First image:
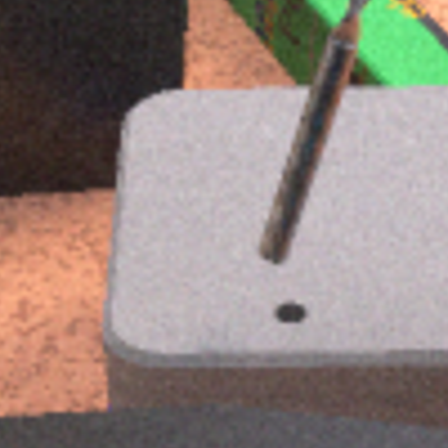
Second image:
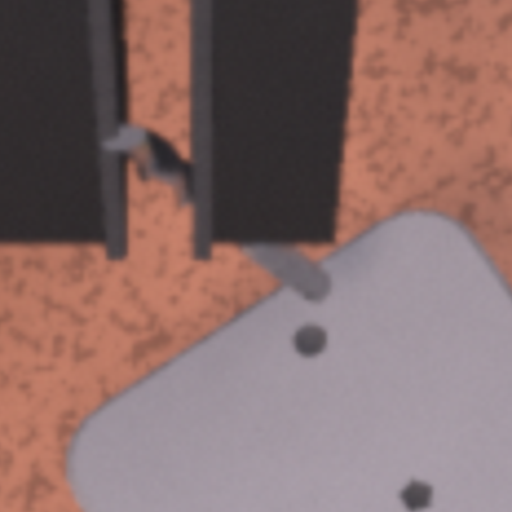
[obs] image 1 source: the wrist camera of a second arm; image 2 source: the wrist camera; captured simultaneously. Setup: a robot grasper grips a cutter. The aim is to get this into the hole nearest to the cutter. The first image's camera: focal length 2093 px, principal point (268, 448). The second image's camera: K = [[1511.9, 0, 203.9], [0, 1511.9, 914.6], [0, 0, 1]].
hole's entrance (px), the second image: (310, 340)
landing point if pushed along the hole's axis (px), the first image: (272, 317)
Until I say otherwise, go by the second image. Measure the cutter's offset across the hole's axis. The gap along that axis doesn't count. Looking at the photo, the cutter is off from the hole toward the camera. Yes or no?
No
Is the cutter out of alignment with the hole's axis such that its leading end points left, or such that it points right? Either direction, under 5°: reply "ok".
right
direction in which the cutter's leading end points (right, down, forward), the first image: [-0.29, 0.82, 0.50]
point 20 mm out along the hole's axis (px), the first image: (287, 154)
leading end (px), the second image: (316, 285)
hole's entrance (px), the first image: (290, 313)
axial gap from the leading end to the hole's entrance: 7.9 mm
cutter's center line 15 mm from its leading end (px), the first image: (314, 126)
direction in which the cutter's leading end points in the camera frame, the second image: [0.30, -0.21, 0.93]
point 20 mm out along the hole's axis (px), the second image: (294, 233)
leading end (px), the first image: (271, 257)
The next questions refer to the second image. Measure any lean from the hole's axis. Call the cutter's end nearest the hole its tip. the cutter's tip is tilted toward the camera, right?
no
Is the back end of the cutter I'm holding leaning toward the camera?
Yes.
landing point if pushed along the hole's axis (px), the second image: (322, 325)
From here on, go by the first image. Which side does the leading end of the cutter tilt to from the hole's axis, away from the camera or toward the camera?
toward
